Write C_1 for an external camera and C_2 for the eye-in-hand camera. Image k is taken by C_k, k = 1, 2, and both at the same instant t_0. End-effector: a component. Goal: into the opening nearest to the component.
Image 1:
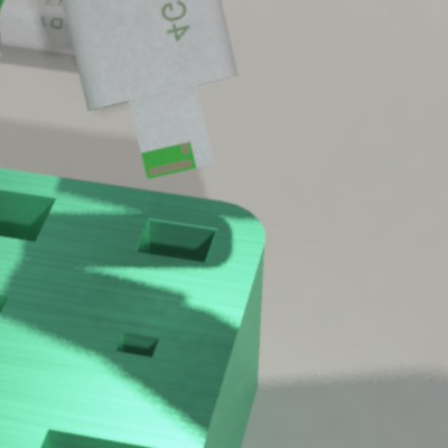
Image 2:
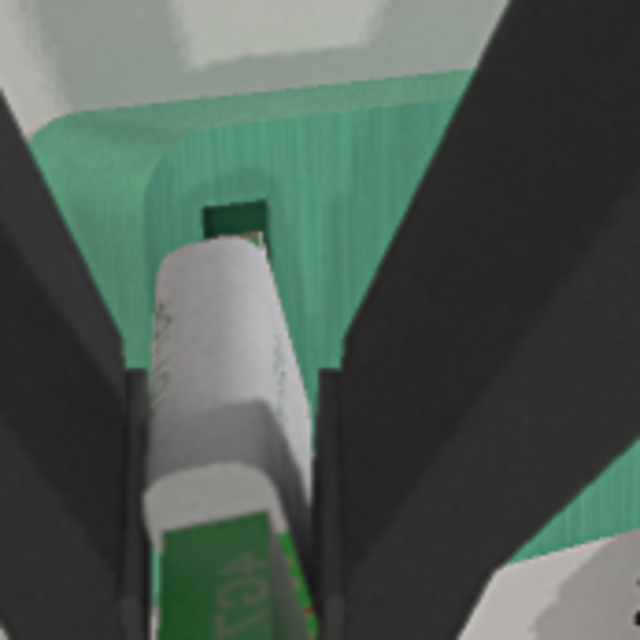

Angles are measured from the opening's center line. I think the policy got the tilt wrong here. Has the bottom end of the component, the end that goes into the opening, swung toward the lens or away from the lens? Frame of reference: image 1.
toward

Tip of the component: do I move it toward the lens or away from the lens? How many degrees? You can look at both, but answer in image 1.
Away from the lens, 35°

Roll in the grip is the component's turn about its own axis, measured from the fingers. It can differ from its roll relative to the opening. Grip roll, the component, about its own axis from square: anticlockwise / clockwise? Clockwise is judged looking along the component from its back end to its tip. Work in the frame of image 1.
anticlockwise

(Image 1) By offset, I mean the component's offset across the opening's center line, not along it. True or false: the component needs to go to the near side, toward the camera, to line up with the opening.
True

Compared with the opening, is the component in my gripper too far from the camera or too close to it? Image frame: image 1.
It's too far from the camera.

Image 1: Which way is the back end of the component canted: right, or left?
It's canted left.

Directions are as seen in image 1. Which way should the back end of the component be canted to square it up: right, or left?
It should be canted right.

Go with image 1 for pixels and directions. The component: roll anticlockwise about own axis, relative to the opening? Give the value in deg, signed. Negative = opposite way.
17

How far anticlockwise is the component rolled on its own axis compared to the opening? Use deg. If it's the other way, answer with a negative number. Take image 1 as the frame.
17
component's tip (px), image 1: (181, 170)
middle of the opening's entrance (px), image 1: (176, 239)
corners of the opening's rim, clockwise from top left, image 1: (149, 218), (216, 229), (205, 261), (136, 250)
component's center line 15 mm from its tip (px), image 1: (157, 69)
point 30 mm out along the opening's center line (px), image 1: (175, 67)
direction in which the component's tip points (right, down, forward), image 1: [0.22, 0.97, 0.12]
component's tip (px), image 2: (235, 282)
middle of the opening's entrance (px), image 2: (238, 257)
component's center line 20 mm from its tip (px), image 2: (235, 404)
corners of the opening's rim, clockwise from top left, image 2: (202, 209), (268, 200), (273, 302), (209, 313)
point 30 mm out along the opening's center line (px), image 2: (416, 297)
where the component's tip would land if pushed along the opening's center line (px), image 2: (191, 271)
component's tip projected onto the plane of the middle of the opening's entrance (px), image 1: (181, 216)

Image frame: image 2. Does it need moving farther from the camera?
Yes.

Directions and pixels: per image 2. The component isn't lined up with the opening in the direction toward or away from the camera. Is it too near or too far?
Too near

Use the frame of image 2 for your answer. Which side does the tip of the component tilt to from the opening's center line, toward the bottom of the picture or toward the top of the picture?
up

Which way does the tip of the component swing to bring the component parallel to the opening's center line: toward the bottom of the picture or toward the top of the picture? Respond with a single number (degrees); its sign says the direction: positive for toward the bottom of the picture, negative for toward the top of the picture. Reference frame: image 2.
29
